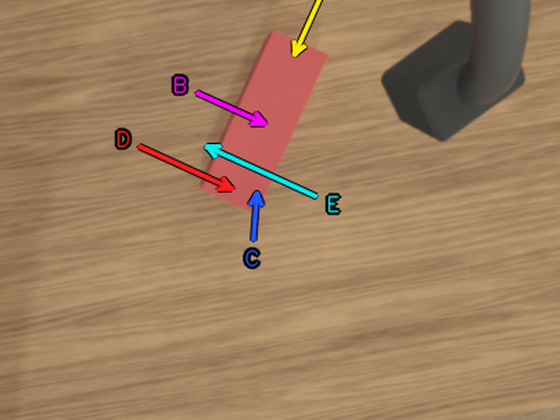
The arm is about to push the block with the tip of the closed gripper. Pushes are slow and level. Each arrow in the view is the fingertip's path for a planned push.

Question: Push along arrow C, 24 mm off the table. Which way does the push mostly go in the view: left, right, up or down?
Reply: up

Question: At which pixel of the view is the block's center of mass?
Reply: (261, 121)

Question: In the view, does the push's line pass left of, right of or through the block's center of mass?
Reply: Through it

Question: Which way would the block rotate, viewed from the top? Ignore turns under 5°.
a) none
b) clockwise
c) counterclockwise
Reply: a
